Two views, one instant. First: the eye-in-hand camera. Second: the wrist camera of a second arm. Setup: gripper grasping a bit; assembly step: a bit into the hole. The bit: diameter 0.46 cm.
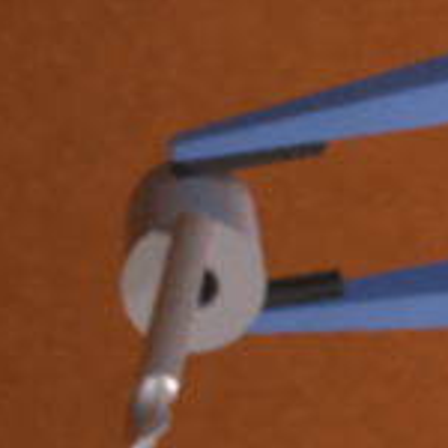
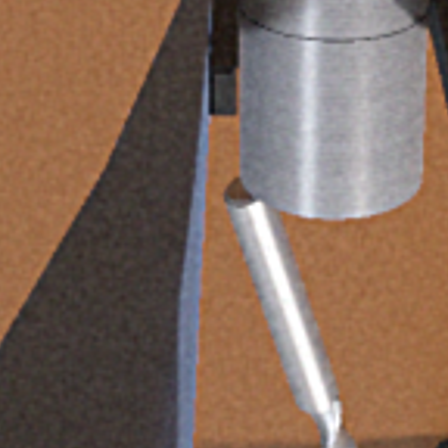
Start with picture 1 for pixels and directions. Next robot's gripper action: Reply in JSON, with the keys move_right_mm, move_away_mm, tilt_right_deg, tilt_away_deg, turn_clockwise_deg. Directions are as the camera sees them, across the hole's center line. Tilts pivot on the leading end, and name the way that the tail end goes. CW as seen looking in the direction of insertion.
{"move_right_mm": -0.6, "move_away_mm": 8.1, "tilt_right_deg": 10, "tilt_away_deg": -16, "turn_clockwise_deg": 0}
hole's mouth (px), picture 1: [193, 286]
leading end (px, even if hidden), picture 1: [194, 224]
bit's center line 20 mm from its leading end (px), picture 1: [167, 335]
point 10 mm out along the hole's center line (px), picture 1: [195, 320]
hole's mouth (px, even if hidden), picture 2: [330, 172]
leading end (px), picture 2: [245, 187]
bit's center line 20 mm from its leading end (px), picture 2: [297, 337]
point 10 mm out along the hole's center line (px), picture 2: [329, 266]
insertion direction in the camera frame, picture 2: [0.00, -0.95, -0.31]
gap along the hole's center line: 0.7 mm
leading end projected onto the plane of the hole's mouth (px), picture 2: [245, 179]
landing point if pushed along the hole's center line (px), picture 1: [194, 222]

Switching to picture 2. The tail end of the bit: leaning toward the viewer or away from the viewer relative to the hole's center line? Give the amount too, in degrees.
away, 12.7 deg

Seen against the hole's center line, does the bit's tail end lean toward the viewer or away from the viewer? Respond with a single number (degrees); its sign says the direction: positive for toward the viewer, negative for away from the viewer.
-12.7

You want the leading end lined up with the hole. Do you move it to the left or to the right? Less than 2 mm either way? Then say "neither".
right
